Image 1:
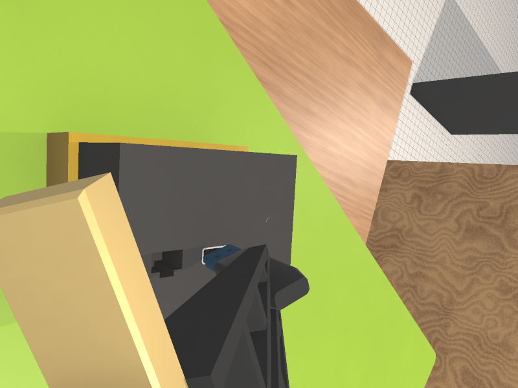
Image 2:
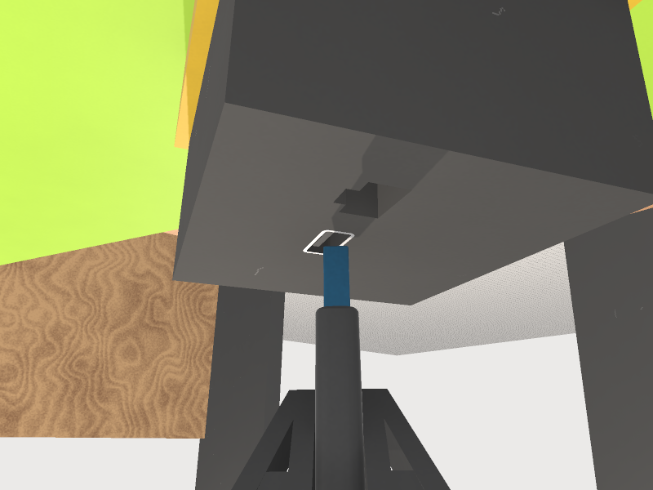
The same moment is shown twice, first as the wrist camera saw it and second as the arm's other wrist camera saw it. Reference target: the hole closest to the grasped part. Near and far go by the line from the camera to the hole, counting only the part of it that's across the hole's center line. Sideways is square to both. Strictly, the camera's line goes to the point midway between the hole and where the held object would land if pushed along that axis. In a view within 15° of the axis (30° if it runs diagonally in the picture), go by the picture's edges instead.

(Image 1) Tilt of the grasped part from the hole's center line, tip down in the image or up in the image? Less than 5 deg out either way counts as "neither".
neither
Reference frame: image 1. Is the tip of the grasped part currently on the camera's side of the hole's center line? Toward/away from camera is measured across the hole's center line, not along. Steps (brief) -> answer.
Image 1: tip at (218, 255), hole at (217, 254)
Image 2: tip at (335, 259), hole at (327, 243)
Let g be the gap along the axis, d the offset away from image 1's camera, and s the offset downward in image 1
s ≈ 0.1 mm
In image 1 it looks 0.4 mm out along the axis: 0.62 g + 0.79 d = 0.4
In image 2 it looks 3.1 mm out along the axis: 0.94 g + 0.25 d - 0.22 s = 3.1
Solving: g = 4.0 mm, d = -2.7 mm
Answer: yes
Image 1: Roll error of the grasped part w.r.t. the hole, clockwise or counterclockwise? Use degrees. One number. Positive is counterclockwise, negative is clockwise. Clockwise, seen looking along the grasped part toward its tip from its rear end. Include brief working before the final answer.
Across its tip, its midline runs from (204, 261) to (231, 248)
Matched to the hole, that would run from (203, 256) to (231, 253)
So it's rolled about 20° counterclockwise
Answer: 20
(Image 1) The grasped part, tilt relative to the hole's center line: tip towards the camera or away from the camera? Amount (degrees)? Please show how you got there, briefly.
If it were straight, the grasped part would be seen about 38° from end-on
It's seen about 31° from end-on
Its rear end leans 38 - 31 = 7° towards the camera, so its tip points away from the camera
Answer: away, 7 deg
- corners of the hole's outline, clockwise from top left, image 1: (203, 249), (230, 246), (229, 259), (203, 262)
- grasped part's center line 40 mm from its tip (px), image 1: (280, 287)
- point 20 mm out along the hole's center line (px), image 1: (250, 266)
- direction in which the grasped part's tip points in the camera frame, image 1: [-0.54, -0.11, 0.83]
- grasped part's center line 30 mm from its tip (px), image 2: (338, 426)
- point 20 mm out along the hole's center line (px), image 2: (325, 346)
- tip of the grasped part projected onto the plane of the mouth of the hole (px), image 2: (336, 239)
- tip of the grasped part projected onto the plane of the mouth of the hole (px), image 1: (211, 253)
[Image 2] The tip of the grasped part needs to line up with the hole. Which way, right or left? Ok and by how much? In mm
left, 1.6 mm
